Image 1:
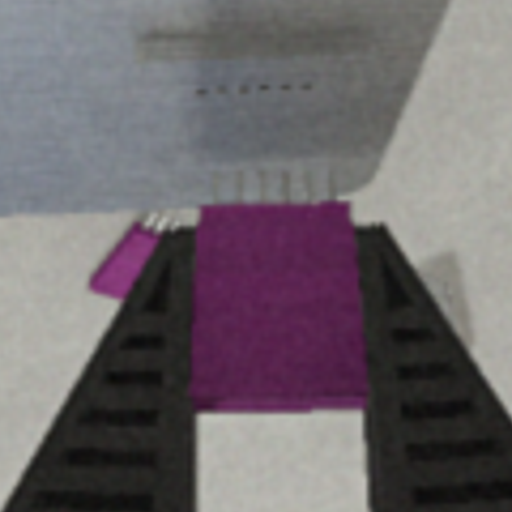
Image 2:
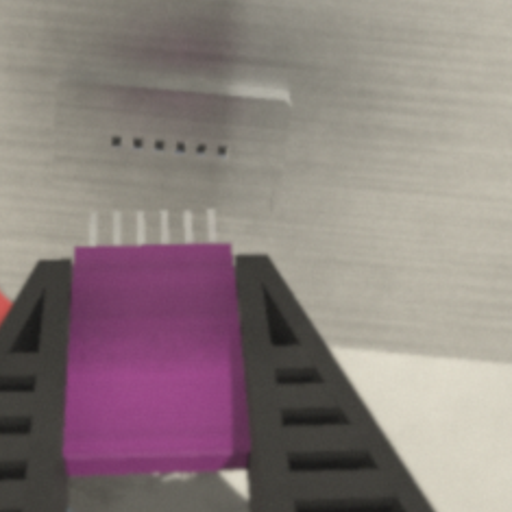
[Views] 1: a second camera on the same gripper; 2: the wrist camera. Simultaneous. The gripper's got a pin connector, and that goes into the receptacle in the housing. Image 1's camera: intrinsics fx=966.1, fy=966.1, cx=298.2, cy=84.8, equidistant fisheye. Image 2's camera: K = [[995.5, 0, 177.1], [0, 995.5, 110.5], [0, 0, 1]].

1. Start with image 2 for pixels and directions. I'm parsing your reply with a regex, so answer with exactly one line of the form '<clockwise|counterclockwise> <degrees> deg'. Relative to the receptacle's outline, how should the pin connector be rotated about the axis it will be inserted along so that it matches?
clockwise 4.4 deg

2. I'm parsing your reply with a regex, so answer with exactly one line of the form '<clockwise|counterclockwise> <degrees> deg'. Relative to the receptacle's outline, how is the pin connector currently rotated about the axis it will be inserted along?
counterclockwise 4.4 deg

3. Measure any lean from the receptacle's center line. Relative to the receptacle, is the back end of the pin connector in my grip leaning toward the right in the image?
Yes

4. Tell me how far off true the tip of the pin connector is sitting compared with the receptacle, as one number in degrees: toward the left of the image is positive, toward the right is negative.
6.2°

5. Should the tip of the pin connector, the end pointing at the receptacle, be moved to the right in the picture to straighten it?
Yes

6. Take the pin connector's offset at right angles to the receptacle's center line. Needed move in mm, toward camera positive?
2.2 mm

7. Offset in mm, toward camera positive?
-2.2 mm

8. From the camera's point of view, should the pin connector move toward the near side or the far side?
Toward the near side.

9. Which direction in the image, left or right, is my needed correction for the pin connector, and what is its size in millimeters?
Right, 1.0 mm

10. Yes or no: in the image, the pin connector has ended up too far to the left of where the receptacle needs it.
Yes

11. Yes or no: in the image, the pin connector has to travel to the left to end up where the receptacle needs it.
No

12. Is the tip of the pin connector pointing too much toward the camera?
Yes

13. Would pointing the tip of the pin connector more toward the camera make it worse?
Yes
